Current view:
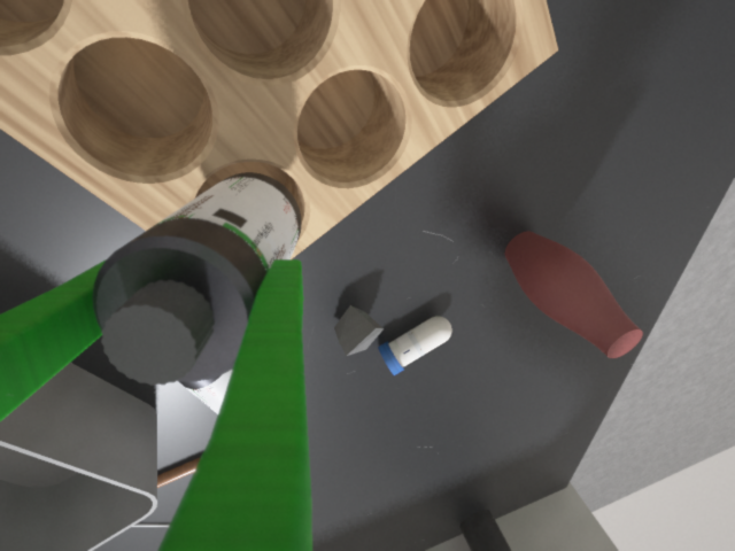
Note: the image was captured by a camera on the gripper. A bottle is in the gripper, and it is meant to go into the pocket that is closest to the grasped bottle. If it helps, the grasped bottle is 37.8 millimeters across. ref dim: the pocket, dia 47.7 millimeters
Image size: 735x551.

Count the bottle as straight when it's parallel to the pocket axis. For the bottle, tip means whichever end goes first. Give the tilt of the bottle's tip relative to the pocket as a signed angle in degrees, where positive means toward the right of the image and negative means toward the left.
+17°
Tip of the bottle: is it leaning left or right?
Right.
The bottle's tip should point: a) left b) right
a
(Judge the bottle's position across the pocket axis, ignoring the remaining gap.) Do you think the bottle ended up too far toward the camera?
Yes
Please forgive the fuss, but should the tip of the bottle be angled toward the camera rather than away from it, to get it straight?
Yes
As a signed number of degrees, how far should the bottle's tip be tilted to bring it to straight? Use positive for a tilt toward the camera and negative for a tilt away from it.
+20°
